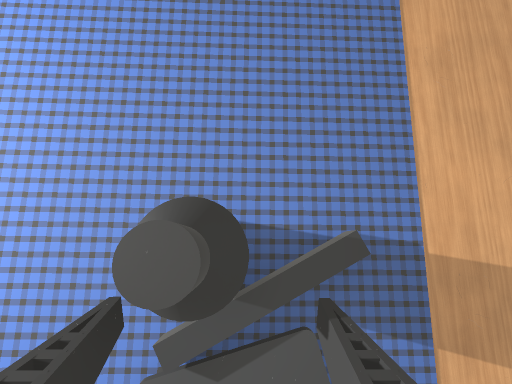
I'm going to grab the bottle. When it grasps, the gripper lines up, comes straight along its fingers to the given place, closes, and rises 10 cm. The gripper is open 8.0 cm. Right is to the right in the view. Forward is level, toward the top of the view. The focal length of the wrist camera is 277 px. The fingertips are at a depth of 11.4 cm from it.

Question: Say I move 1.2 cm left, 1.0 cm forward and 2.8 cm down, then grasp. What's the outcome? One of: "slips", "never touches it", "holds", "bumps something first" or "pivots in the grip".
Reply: holds

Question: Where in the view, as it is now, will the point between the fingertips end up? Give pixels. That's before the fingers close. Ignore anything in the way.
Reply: (203, 277)

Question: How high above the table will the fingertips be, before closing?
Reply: 10.5 cm
